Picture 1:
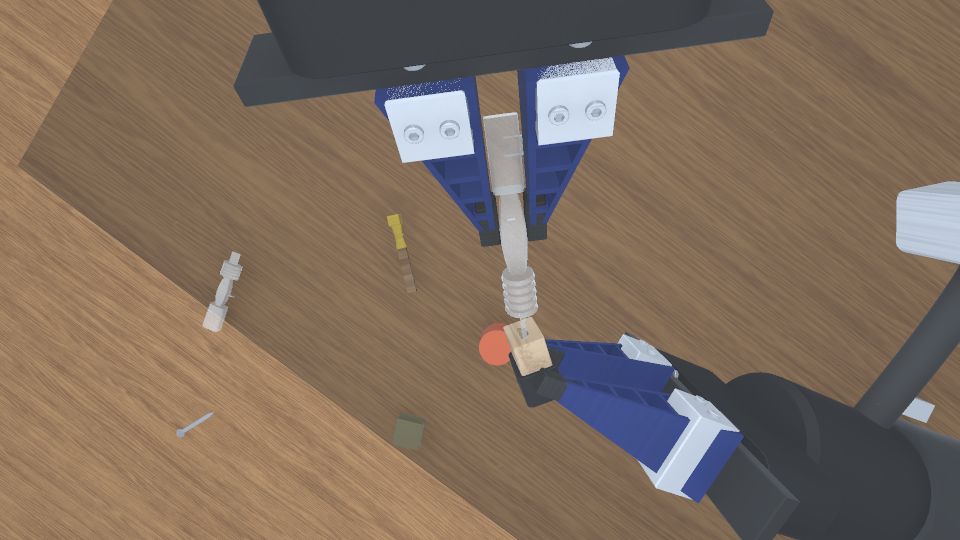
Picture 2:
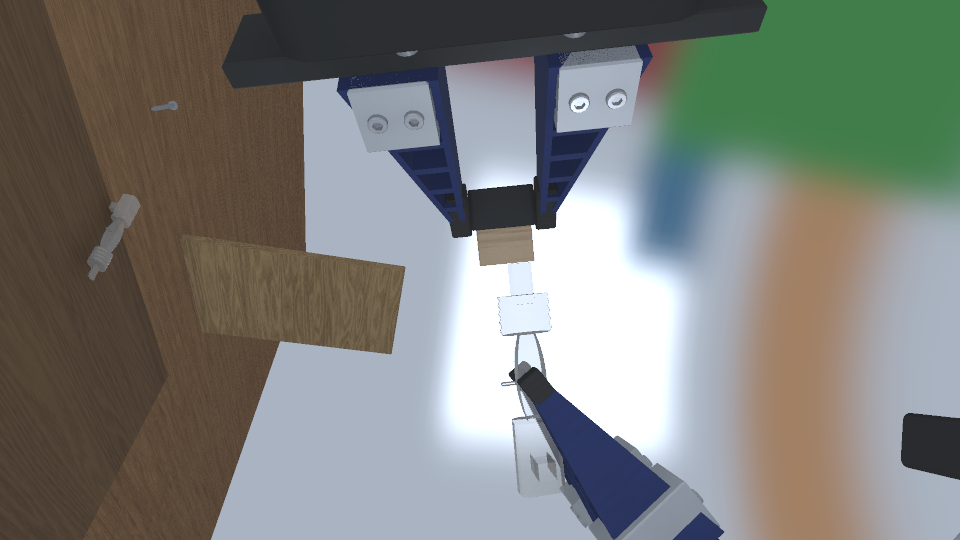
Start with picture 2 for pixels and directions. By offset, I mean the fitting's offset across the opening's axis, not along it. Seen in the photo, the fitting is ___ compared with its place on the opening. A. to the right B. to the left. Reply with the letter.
A
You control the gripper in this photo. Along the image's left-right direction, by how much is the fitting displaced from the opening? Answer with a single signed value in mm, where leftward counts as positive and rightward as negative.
-4.1 mm
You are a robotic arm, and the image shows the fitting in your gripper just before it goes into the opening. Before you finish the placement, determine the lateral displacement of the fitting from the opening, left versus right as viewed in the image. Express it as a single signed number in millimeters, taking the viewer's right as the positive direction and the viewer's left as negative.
+4.1 mm
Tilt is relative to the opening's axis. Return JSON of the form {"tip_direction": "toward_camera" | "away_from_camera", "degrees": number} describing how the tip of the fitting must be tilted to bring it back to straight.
{"tip_direction": "toward_camera", "degrees": 10.4}
